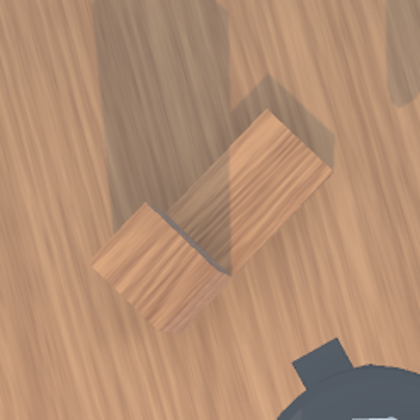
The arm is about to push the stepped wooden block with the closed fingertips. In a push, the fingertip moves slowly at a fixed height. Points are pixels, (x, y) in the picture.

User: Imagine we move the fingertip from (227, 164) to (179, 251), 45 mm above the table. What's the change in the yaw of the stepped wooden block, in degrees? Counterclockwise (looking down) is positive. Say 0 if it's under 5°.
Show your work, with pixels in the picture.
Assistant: In the picture, it goes mostly down.
The center of mass is at (185, 252). Projected to the push's height, it's at (179, 249).
The push's line passes through the center of mass.
Pushing down, through the center of mass, slides it with almost no turn.
Answer: 0
